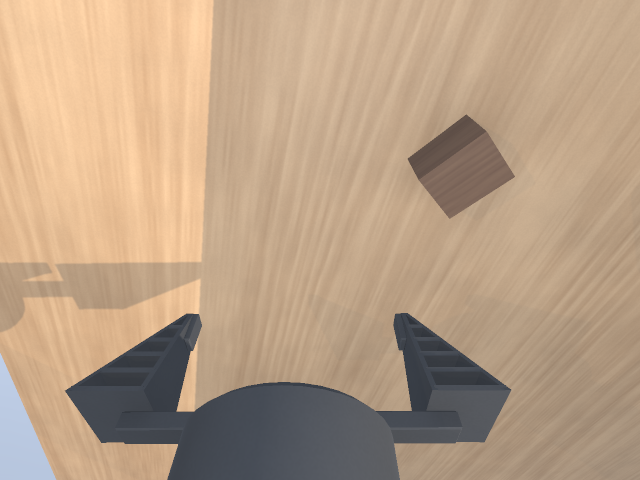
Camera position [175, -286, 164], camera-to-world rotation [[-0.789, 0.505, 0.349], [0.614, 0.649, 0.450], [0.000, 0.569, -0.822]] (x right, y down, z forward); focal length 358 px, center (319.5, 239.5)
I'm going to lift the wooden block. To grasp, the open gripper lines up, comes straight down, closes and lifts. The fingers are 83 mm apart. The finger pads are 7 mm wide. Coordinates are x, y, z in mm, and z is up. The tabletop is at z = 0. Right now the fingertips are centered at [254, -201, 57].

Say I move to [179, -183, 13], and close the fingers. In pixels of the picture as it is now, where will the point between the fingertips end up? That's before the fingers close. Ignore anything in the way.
[445, 204]

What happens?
It slips out as the fingers close.

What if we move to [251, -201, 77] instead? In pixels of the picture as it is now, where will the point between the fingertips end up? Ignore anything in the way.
[299, 355]

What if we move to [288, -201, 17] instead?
[254, 290]

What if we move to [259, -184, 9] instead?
[313, 276]

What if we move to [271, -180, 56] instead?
[297, 358]
